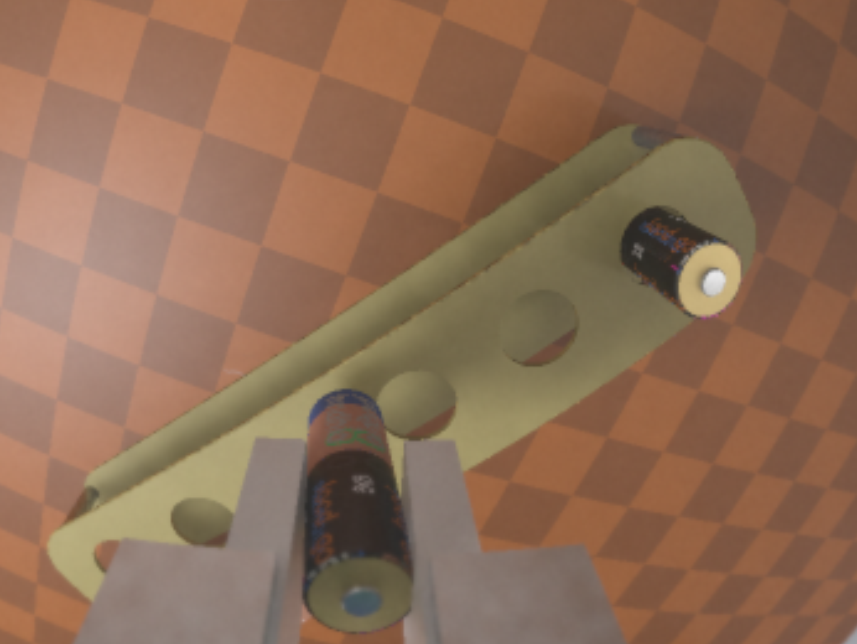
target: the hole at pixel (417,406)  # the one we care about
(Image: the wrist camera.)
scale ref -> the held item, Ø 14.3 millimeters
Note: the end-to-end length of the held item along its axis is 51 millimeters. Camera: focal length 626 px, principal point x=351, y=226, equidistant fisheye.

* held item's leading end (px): x=345, y=421
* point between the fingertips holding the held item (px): x=354, y=489
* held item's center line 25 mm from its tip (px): x=351, y=491
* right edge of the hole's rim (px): x=457, y=403
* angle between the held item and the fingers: 6°
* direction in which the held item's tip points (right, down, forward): [-0.05, -0.15, 0.99]
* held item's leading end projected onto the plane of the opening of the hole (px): x=346, y=403
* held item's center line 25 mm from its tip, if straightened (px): x=342, y=502
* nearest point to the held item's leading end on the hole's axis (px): x=420, y=425
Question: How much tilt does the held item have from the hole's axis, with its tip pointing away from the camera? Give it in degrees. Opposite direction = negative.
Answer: 5
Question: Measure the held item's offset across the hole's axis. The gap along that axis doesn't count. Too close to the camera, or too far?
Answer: Too close.
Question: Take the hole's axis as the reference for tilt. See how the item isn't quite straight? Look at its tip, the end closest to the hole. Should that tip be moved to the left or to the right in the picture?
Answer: Right
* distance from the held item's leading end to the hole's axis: 14.4 mm
